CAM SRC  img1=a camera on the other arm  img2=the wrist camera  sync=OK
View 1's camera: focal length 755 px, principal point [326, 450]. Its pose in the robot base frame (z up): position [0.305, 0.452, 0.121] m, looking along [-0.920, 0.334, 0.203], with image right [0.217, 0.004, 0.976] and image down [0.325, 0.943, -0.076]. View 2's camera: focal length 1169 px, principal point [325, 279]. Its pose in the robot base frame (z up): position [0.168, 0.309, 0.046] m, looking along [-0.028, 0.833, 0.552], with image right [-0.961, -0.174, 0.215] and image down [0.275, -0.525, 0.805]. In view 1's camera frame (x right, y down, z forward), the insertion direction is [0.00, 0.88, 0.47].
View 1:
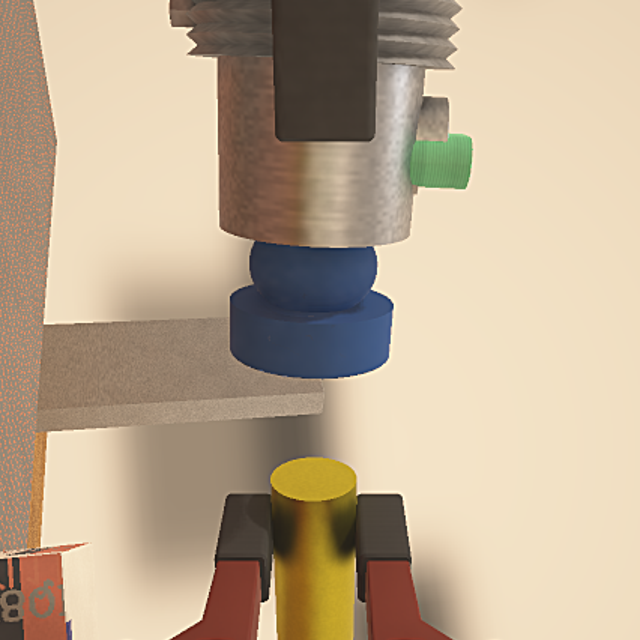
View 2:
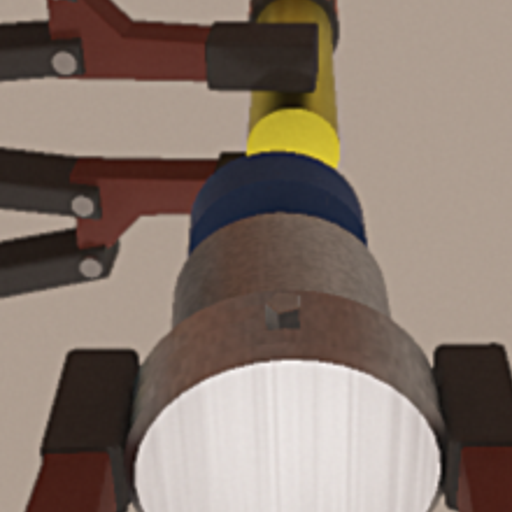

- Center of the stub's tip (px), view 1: [313, 478]
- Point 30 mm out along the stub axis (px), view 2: [293, 230]
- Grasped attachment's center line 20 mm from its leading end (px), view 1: [314, 243]
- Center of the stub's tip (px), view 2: [293, 152]
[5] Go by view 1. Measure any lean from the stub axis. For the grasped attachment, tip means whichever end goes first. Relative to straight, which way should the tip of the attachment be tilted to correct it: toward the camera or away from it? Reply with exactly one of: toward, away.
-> away
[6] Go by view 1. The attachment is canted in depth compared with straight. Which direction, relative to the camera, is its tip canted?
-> Toward the camera
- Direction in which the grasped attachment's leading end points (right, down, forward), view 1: [-0.05, 0.90, 0.44]
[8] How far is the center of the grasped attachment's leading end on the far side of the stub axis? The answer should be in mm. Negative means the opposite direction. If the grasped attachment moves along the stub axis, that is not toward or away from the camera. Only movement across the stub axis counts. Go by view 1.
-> -2.7
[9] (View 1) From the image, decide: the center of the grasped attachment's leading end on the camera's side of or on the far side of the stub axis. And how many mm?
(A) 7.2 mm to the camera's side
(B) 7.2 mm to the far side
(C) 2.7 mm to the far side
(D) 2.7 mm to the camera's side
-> D
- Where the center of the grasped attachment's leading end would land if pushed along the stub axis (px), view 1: [311, 484]
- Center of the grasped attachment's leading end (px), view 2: [277, 225]
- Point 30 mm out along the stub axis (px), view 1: [312, 342]
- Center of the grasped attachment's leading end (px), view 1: [309, 351]
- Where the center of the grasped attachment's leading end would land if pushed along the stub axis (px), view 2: [278, 150]
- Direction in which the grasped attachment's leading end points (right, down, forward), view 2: [-0.06, -0.58, 0.82]
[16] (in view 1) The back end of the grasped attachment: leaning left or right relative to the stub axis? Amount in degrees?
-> 3 degrees right
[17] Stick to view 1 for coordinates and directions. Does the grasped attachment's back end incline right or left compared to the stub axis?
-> Right
